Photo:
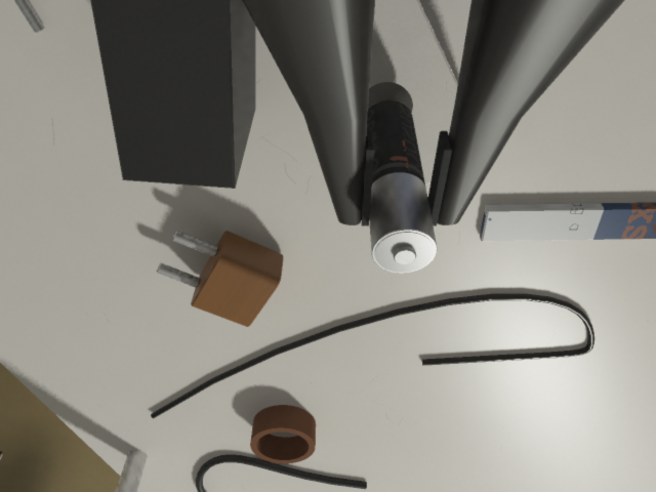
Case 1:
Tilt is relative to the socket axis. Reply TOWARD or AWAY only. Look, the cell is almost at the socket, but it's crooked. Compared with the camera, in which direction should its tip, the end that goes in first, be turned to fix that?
AWAY
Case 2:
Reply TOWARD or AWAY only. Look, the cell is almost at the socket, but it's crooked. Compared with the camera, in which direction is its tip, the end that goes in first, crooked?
TOWARD
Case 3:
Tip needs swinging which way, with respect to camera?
Away from the camera.
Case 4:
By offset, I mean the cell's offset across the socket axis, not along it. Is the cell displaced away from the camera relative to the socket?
Yes
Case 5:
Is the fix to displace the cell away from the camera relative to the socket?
No
